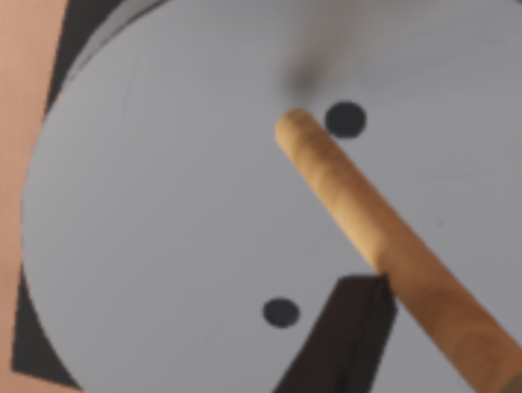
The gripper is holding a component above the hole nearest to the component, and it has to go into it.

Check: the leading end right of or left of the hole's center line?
Left

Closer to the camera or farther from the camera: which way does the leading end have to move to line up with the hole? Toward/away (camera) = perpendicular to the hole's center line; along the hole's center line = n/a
Farther

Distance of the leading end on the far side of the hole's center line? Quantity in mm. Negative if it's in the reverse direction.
-1.9

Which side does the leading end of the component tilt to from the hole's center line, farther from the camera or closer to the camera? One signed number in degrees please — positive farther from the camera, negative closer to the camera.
6.7

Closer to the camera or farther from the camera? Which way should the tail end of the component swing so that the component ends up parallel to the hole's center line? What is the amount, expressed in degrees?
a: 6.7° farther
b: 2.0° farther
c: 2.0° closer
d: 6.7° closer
a

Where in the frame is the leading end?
(296, 129)

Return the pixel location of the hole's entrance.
(345, 120)

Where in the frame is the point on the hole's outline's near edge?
(347, 101)

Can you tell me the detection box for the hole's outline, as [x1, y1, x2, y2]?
[324, 101, 367, 139]

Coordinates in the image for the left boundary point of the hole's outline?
(324, 119)

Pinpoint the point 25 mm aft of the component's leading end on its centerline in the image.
(350, 197)

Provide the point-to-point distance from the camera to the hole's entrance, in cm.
17.5 cm

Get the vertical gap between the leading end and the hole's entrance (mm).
7.3

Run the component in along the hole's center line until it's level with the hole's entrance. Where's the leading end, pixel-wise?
(298, 107)

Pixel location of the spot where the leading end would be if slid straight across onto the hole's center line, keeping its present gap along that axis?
(345, 142)

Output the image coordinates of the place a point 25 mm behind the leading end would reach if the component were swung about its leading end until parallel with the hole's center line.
(289, 218)
